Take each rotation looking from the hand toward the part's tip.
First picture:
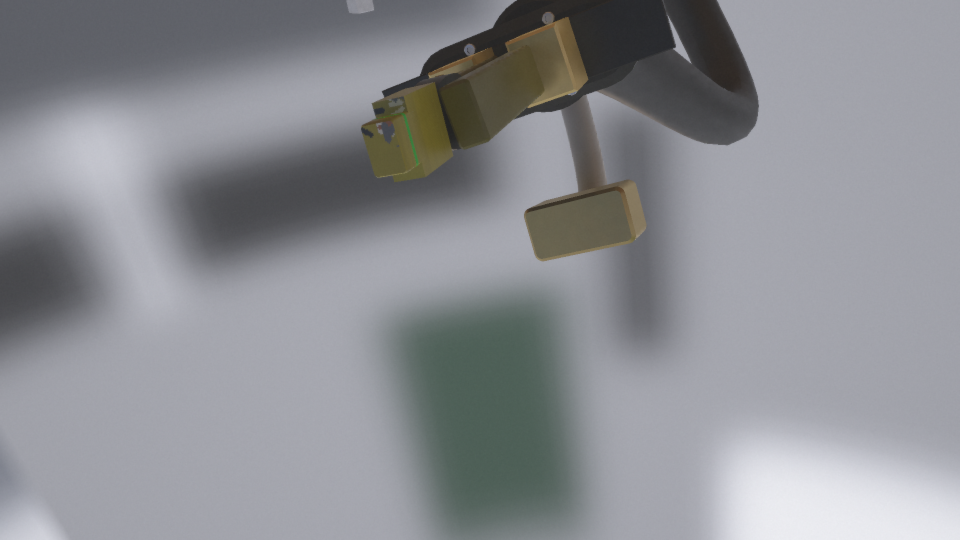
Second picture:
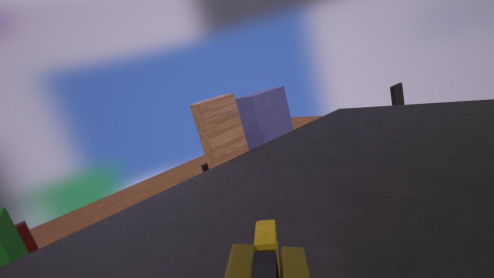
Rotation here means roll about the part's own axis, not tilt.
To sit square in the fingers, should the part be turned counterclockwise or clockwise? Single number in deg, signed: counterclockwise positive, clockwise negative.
-7.7
